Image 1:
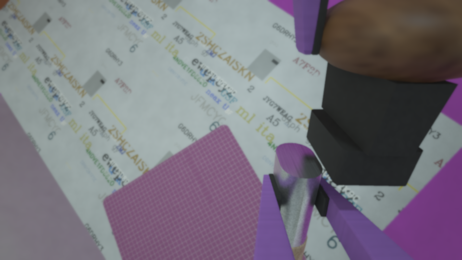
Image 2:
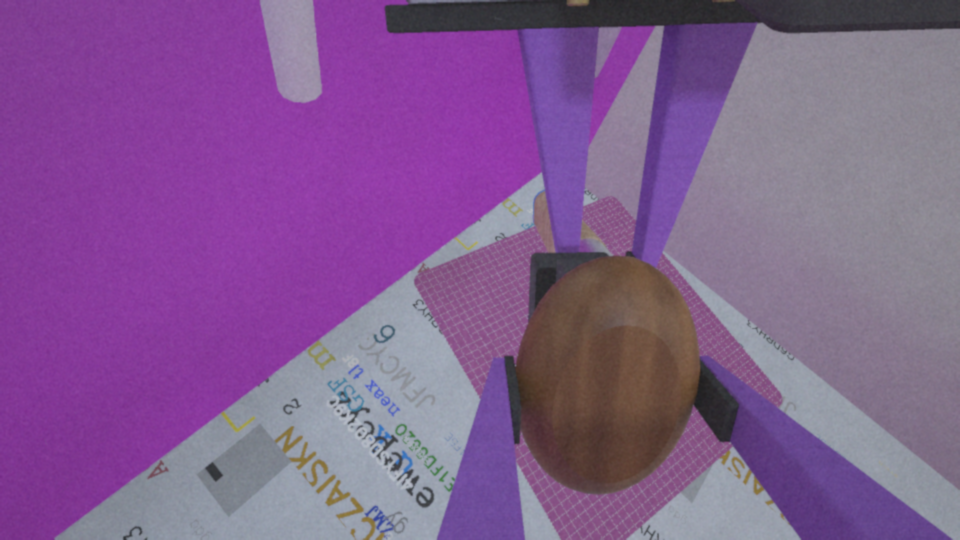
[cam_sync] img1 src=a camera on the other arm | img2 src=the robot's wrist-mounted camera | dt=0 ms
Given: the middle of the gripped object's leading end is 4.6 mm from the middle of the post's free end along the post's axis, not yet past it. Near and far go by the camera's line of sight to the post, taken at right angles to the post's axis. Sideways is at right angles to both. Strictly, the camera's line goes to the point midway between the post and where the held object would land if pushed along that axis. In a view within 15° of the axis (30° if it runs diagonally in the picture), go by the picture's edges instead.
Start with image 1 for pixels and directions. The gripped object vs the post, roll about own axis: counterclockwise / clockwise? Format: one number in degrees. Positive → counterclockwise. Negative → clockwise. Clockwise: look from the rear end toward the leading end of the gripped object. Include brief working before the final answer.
Across its leading end, its midline runs from (317, 156) to (378, 157)
Matched to the post, that would run from (317, 157) to (378, 157)
So it's rolled about 1° clockwise
Answer: -1

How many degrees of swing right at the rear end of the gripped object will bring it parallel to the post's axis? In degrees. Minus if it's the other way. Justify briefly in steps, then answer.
Leading end at (347, 157)
30 mm back along its center line: (372, 75)
If it were straight, that would be at (372, 75)
The difference has a component of 0.0 px right
At about 3.84 px/mm, that's 0.0 / 3.84 = 0.0 mm
Its rear end leans asin(0.0 / 30) = 0° that way
Answer: 0

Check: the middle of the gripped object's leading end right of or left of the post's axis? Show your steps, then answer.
Leading end at (347, 157), post at (297, 158)
Gap along the axis ≈ 4.6 mm
Pushed straight on, it lands at (344, 167)
Its miss has a component of 47.8 px right
Scale that way ≈ 2.81 px/mm
Offset = 47.8 / 2.81 = 17.0 mm
Answer: Right

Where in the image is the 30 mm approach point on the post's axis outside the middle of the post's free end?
(310, 84)

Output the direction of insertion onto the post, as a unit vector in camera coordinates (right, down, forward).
[0.00, 0.89, 0.46]

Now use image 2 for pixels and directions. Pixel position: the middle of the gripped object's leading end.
(566, 301)

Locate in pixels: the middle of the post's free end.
(614, 311)

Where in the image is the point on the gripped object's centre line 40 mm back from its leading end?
(602, 380)

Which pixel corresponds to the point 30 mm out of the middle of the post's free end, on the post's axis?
(650, 364)

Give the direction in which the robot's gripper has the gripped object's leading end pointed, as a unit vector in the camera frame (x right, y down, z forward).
[-0.01, -0.35, 0.94]

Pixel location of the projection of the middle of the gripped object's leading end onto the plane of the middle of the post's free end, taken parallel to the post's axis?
(563, 295)

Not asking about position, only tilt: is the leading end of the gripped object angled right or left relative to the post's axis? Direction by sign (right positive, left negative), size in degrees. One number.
0
